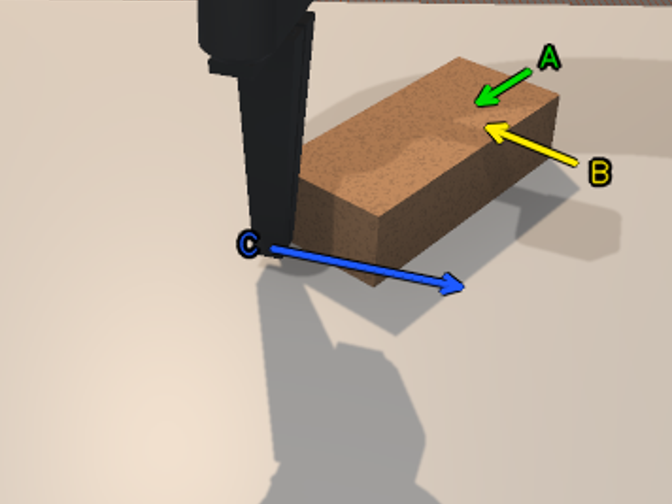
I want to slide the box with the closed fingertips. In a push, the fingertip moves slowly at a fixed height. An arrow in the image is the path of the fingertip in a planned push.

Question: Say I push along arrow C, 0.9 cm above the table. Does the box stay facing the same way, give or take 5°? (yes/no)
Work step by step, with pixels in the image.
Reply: The push goes from [273, 248] to [459, 286].
In the image, it goes mostly right.
The center of mass is at [420, 160]. Projected to the push's height, it's at [419, 177].
The push's line passes below the center of mass.
Pushing right, below the center of mass, turns it counterclockwise.
Answer: no
